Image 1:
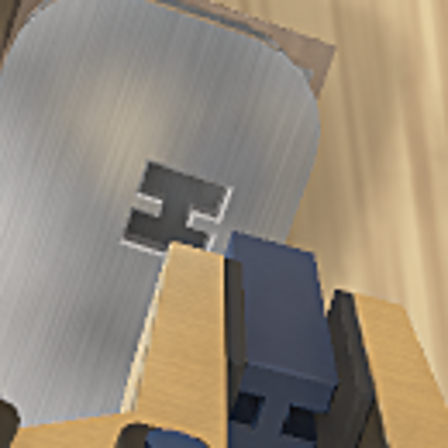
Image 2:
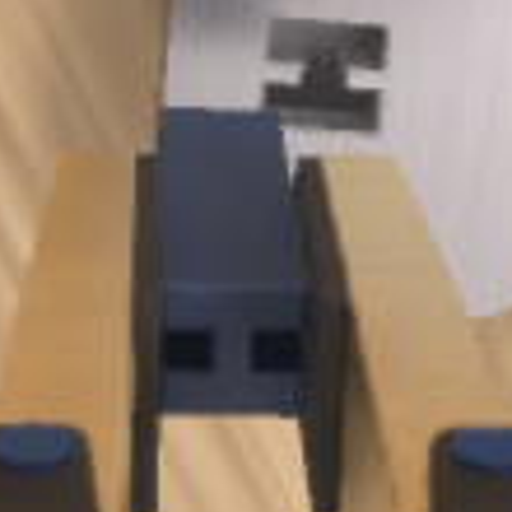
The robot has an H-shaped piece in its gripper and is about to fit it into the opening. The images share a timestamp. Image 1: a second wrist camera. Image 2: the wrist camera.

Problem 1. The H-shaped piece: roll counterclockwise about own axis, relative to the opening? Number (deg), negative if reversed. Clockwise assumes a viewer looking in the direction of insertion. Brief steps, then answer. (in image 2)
Across its tip, its midline runs from [158, 162] to [276, 163]
Matched to the opening, that would run from [158, 159] to [276, 166]
So it's rolled about 3° counterclockwise
Answer: 3

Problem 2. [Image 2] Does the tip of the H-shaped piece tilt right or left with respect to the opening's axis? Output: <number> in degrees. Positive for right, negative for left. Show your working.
Tip at [217, 162]
30 mm back along its center line: [229, 308]
If it were straight, that would be at [213, 339]
The difference has a component of 17.4 px right
At about 13.68 px/mm, that's 17.4 / 13.68 = 1.3 mm
Its tail end leans asin(1.3 / 30) = 2° that way, so its tip points left
Answer: -2

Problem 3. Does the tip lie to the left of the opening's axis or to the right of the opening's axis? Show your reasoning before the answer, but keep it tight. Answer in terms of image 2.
Tip at [217, 162], opening at [324, 78]
Gap along the axis ≈ 20.0 mm
Pushed straight in, it lands at [219, 72]
Its miss has a component of 104.0 px left
Scale that way ≈ 10.41 px/mm
Offset = 104.0 / 10.41 = 10.0 mm
Answer: left

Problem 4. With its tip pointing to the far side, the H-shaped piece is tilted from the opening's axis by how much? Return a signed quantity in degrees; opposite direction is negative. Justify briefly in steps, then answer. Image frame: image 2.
If it were straight, the H-shaped piece would be seen about 25° from end-on
It's seen about 21° from end-on
Its tail end leans 25 - 21 = 4° to the near side, so its tip points to the far side
Answer: 4

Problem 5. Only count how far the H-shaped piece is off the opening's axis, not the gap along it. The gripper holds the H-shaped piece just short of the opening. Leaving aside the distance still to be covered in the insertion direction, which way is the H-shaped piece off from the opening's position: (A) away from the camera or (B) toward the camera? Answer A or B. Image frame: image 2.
B

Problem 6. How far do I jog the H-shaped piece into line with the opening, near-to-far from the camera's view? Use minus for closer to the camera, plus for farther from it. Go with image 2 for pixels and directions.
+1.0 mm
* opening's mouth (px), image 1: [175, 214]
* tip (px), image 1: [260, 279]
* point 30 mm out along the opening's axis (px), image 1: [184, 279]
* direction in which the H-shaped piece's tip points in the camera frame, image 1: [-0.04, -0.29, 0.96]
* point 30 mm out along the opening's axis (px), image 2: [338, 221]
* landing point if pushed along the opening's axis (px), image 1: [247, 236]

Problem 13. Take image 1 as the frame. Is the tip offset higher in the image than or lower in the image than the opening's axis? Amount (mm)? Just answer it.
lower, 3.2 mm

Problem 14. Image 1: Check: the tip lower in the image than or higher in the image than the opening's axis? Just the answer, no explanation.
lower

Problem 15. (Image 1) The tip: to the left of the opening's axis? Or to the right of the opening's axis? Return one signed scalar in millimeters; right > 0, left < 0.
9.5
